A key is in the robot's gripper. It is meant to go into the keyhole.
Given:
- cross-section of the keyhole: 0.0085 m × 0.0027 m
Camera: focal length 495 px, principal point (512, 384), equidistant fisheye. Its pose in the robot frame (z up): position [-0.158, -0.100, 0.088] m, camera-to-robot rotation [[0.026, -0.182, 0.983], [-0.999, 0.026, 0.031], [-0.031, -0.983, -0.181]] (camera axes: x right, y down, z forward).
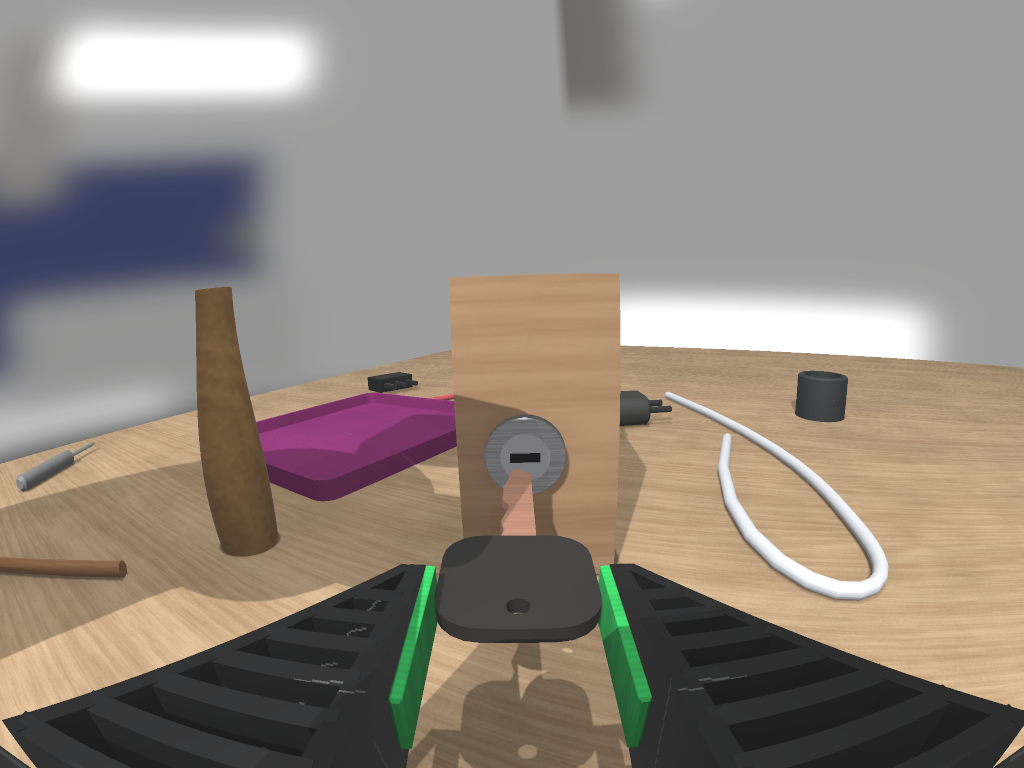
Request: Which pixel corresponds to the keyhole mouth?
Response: (525, 458)
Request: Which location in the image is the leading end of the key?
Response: (515, 473)
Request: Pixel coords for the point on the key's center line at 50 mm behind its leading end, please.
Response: (517, 592)
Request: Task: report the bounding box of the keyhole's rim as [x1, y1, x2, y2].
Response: [509, 452, 540, 462]
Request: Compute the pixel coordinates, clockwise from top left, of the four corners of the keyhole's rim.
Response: (509, 453), (540, 452), (540, 462), (510, 462)
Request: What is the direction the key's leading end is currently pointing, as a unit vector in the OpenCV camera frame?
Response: [0.00, -0.25, 0.97]
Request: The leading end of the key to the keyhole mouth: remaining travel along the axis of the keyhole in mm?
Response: 8.4 mm
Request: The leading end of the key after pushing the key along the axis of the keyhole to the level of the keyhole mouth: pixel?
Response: (515, 462)
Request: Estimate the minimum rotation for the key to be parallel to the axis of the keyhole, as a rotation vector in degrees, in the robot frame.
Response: [0, 4, -2]
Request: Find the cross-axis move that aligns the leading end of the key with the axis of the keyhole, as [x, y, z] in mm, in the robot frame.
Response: [0.0, -2.7, 1.3]
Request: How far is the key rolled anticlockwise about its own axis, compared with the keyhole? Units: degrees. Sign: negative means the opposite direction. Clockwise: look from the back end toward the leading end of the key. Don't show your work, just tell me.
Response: -2
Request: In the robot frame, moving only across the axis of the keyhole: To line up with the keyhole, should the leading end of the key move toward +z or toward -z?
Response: +z
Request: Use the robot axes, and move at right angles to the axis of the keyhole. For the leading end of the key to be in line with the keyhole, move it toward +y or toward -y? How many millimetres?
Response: -y, 2.7 mm
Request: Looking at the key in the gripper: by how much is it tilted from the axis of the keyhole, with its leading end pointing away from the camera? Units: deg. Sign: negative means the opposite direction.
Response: -4
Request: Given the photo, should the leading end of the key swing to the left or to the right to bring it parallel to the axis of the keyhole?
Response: Right
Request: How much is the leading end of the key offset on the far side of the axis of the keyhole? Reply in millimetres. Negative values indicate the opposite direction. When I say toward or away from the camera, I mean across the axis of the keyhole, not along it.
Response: 1.4
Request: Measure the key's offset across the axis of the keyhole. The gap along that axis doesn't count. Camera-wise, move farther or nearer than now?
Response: Nearer
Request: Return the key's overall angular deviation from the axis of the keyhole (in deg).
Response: 4°
